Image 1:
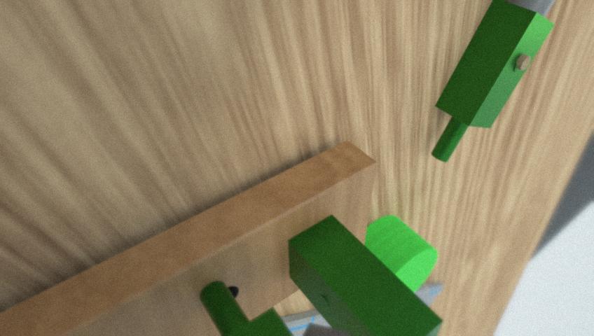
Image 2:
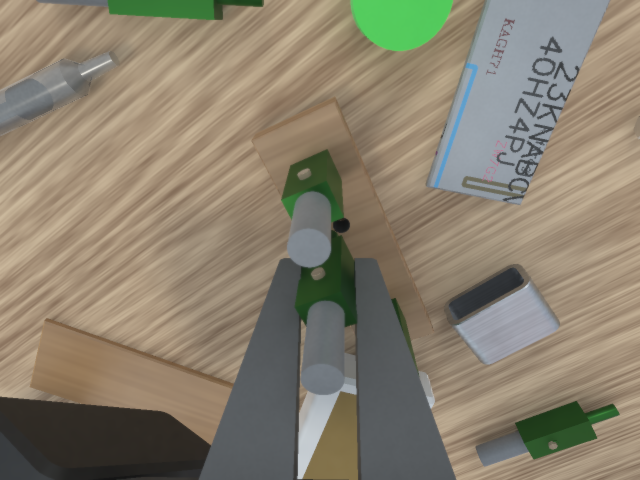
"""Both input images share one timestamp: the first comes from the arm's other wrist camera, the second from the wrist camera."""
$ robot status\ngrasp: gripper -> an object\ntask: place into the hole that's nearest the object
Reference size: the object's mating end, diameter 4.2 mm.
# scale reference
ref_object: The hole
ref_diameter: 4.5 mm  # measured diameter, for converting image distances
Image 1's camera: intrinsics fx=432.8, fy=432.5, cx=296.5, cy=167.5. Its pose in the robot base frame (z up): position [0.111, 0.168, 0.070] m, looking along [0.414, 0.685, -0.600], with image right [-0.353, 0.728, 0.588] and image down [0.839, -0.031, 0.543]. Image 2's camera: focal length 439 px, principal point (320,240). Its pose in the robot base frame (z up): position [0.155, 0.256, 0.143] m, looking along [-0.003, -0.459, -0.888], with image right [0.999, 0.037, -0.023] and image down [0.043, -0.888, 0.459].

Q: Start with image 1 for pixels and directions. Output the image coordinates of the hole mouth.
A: (225,297)

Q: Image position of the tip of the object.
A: (212,290)

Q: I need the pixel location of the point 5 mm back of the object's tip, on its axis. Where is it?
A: (227,316)

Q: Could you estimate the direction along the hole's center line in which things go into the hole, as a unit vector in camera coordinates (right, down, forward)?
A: [-0.59, -0.54, 0.60]

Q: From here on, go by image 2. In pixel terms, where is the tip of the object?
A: (330,236)

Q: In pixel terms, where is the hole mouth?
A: (341,225)

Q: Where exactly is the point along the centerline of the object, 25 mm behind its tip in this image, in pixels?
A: (327,289)

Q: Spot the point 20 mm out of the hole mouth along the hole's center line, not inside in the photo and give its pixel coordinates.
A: (343,262)

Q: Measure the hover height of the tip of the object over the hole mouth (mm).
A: 0 mm

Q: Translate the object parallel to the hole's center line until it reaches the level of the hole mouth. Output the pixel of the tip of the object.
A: (330,235)

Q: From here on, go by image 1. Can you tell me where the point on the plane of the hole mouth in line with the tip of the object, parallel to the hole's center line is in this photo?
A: (211,289)

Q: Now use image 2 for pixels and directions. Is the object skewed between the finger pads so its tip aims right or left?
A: Right

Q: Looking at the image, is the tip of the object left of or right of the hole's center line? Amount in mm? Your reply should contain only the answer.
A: Left, 3 mm

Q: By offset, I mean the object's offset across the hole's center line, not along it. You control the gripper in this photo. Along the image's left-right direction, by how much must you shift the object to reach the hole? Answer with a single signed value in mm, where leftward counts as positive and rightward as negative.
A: -3 mm

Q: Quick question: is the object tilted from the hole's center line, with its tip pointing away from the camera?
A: No

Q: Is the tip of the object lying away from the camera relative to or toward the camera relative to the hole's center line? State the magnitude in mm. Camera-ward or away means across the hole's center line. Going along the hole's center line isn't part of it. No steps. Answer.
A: Away, 3 mm

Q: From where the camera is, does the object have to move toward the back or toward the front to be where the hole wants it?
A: front

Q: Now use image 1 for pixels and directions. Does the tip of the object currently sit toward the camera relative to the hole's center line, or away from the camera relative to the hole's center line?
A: Toward

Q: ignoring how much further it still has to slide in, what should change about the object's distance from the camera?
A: make it farther
